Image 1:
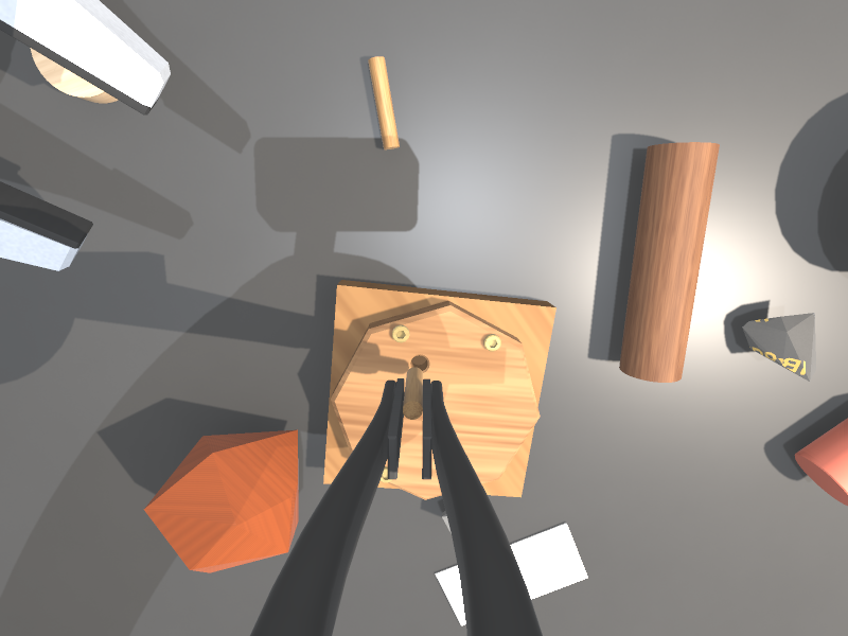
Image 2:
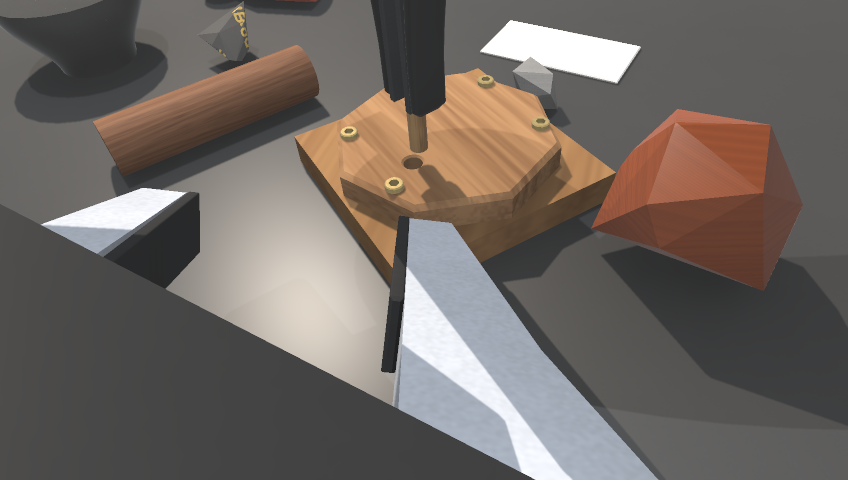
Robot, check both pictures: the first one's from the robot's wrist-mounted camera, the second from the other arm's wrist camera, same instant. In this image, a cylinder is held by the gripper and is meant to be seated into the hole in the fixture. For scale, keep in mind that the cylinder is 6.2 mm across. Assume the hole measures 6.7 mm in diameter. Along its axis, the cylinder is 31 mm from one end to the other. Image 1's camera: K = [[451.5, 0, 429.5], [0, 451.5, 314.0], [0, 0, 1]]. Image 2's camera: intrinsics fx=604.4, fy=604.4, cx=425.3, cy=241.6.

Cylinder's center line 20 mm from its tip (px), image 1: x=413, y=396
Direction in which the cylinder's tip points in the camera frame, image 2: [0.06, 0.66, 0.75]
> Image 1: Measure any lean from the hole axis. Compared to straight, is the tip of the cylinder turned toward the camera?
No
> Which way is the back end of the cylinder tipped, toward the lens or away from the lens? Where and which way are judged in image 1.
Toward the lens
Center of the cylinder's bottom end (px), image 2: x=419, y=147
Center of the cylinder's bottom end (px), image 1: x=414, y=375
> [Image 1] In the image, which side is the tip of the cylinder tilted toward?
Right
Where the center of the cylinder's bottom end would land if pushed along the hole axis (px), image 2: x=420, y=162
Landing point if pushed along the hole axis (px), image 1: x=414, y=368
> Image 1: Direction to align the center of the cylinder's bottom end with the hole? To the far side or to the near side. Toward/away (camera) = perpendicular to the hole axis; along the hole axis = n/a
Near side
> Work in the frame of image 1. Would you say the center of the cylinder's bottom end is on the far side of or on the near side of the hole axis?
Far side
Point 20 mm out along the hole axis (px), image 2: x=408, y=112
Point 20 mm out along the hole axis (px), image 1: x=420, y=384
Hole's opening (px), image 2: x=412, y=161
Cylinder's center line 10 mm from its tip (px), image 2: x=416, y=123
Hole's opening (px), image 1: x=419, y=364
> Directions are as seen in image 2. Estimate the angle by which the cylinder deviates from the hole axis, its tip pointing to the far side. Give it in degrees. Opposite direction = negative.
3
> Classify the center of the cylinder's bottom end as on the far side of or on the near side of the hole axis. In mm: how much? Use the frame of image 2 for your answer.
Near side, 0.5 mm
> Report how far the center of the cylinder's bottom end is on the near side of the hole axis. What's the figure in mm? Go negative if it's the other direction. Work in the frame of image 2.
0.5
